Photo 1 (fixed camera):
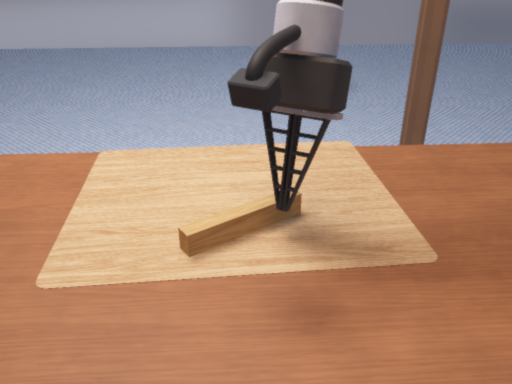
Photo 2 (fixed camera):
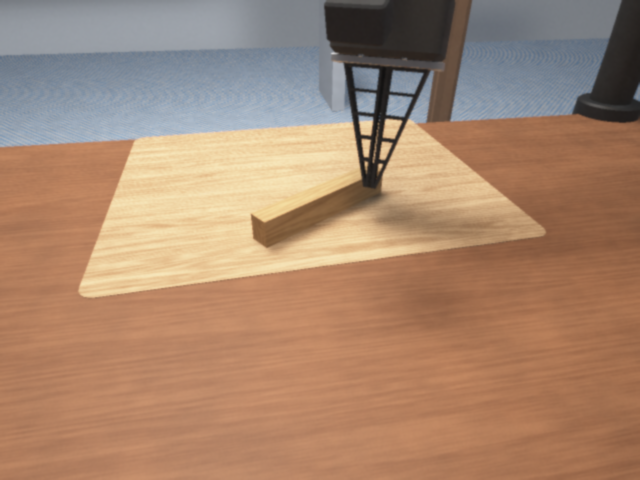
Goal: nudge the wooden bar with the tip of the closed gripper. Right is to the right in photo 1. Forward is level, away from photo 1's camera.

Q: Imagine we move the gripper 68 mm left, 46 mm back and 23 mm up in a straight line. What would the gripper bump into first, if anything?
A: Nothing
